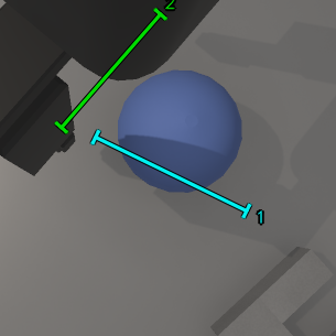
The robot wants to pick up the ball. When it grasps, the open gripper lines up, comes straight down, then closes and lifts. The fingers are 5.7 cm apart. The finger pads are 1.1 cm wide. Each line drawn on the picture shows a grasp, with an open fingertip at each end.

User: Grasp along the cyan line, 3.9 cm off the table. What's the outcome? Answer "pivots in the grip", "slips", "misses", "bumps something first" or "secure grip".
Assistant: slips
